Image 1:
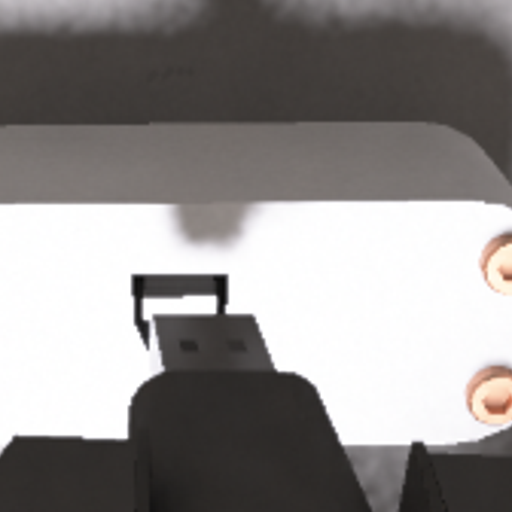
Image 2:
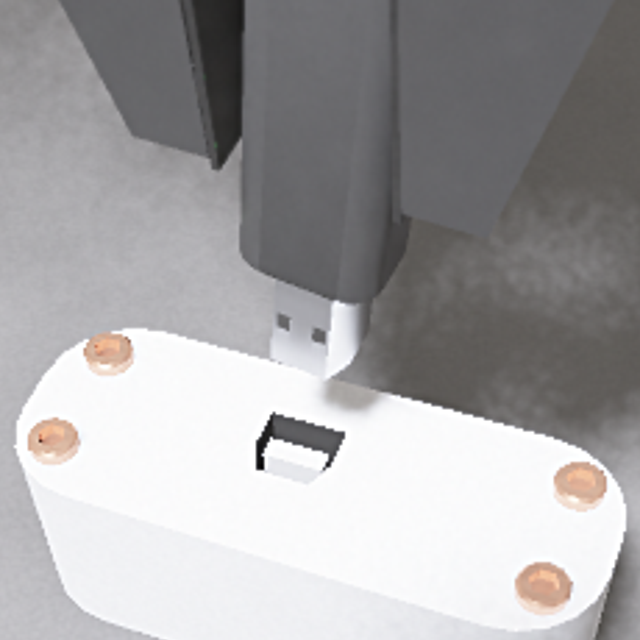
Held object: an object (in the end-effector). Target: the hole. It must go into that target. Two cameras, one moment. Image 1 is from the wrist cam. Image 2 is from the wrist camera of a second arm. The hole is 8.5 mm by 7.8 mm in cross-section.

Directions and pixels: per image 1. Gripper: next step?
Tilt the object's rear end 5.8° left, pivoting on its tip. Turn it 3.2° counterclockwise, as seen from its rear end. Shift the object 1.5 mm left and 2.6 mm farther from the camera. Then guide it straight in.
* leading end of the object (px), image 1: (199, 354)
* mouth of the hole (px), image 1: (179, 312)
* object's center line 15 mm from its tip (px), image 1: (228, 457)
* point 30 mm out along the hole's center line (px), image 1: (185, 508)
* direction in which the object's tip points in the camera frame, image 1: [-0.06, -0.41, 0.91]
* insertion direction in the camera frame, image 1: [0.04, -0.41, 0.91]
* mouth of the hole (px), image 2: (295, 449)
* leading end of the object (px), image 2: (314, 344)
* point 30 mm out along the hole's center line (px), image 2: (280, 218)
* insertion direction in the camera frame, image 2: [0.04, 0.54, 0.84]
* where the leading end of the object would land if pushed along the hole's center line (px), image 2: (317, 434)
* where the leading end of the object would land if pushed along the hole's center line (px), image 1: (195, 285)
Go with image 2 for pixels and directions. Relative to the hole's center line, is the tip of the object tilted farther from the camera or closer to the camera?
farther
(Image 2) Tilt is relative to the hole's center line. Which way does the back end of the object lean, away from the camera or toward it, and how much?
Toward the camera, 2.1 degrees.
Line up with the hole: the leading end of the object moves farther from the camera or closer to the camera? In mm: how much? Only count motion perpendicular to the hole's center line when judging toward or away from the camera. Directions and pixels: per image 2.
1.8 mm closer
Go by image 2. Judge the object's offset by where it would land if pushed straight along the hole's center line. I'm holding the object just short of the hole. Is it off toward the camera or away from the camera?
It's off away from the camera.
